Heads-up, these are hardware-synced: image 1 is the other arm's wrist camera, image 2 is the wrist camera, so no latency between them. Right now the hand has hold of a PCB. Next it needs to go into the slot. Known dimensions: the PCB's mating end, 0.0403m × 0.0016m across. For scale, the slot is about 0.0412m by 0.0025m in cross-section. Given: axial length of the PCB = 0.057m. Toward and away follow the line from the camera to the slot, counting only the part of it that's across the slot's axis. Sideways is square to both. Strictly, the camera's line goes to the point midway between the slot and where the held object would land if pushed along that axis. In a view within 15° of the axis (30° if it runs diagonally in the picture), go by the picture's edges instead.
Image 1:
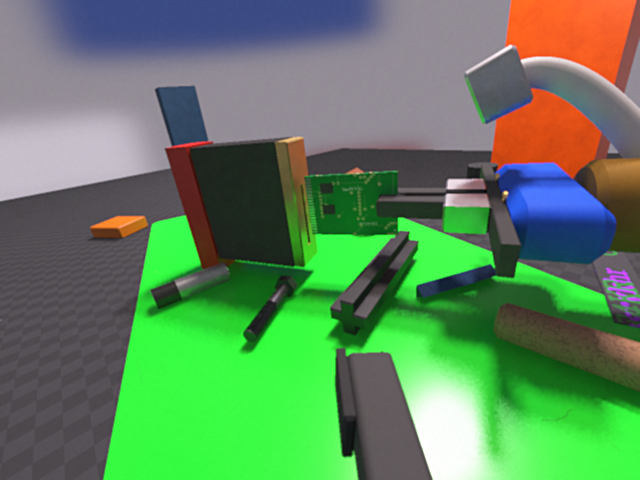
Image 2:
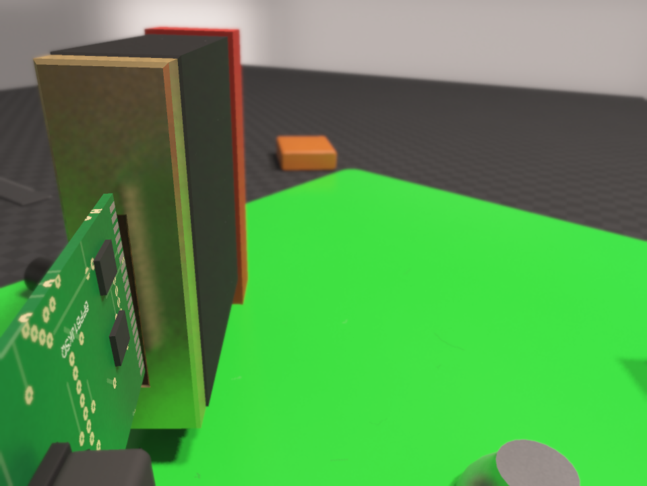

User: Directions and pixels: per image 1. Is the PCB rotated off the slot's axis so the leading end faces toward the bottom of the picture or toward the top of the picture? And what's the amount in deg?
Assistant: down, 2 deg
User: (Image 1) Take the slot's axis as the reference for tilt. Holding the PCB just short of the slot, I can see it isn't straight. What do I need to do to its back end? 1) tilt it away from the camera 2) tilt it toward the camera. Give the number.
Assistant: 2
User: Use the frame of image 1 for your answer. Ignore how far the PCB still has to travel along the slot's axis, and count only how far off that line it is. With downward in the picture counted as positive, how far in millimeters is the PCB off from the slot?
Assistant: -6 mm
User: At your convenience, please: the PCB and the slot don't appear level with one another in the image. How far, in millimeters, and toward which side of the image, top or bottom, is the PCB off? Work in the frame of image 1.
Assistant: Toward the top, 6 mm
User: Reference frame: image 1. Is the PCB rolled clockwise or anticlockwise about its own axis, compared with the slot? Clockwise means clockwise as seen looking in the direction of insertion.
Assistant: anticlockwise
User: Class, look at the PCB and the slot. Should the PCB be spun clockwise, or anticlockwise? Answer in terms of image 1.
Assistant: clockwise
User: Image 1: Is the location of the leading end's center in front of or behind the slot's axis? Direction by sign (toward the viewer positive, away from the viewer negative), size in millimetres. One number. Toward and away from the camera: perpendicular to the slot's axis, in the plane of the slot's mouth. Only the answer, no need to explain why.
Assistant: 2
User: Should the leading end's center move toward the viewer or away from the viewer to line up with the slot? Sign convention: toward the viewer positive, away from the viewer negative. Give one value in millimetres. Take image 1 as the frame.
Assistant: -2
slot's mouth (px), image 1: [305, 215]
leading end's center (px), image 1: [308, 206]
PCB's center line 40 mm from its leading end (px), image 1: [369, 205]
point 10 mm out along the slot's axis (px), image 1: [319, 215]
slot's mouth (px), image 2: [131, 307]
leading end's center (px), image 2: [126, 289]
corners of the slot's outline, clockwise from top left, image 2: [111, 215], [124, 216], [148, 386], [137, 386]
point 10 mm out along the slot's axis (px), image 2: [115, 335]
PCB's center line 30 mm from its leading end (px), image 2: [86, 390]
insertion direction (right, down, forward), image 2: [-0.04, -0.42, 0.91]
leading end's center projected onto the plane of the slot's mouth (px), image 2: [130, 282]
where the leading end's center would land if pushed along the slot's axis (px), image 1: [304, 206]
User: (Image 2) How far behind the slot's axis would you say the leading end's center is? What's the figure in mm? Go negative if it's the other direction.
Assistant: -5
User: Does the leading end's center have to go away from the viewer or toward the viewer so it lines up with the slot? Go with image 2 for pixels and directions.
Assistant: away
